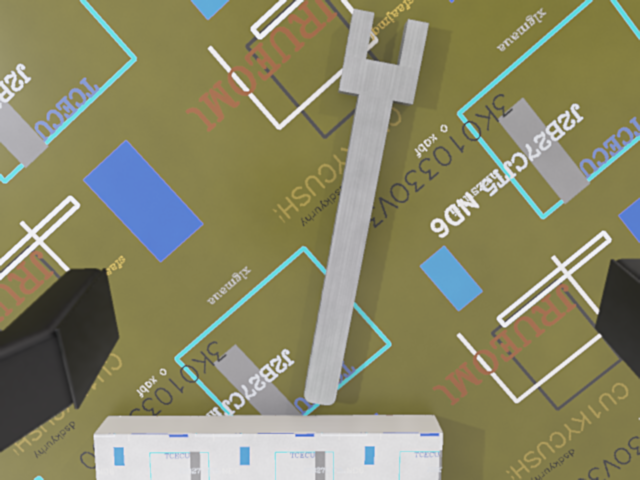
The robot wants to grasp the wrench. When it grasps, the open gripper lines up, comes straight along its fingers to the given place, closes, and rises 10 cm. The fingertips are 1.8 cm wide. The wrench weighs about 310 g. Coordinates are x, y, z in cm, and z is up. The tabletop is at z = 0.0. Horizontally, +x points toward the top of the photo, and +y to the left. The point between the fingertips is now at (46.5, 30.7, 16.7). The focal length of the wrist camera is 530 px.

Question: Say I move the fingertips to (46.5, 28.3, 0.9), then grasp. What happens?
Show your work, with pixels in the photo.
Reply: Open fingertips: (273, 220) and (483, 217)
Their height above the table: 0.9 cm
Way in: clear.
The fingers overlap it by 0.4 cm from their tips.
Width at the pads: 1.7 cm
Once gripped, the pads press on it about 10° from head-on.
Weight: about 310 g
Center of mass: (355, 201)
The pads can hold that.
Answer: It's held firmly, and lifts cleanly.

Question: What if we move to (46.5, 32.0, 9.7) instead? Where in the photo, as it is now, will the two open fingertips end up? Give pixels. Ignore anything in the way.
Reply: (149, 250) and (457, 245)
